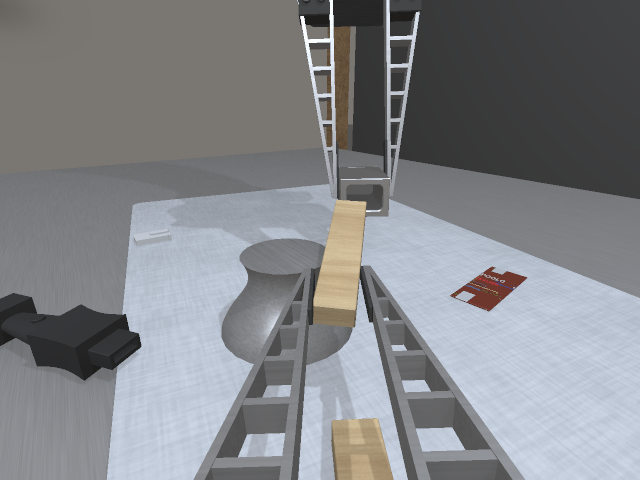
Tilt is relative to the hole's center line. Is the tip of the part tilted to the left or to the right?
The tip is tilted to the right.

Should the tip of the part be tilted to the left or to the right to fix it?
The tip should be tilted to the left.

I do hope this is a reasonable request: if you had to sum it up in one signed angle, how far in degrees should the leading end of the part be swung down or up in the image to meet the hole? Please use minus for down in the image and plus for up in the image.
-17.0°

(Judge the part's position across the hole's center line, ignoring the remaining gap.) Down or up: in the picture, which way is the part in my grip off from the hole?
down

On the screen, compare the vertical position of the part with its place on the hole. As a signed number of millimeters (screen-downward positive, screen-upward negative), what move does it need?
-3.3 mm

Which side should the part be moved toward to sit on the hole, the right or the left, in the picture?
right

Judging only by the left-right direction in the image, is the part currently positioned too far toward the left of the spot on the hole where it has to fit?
Yes

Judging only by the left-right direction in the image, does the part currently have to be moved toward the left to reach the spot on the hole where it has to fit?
No
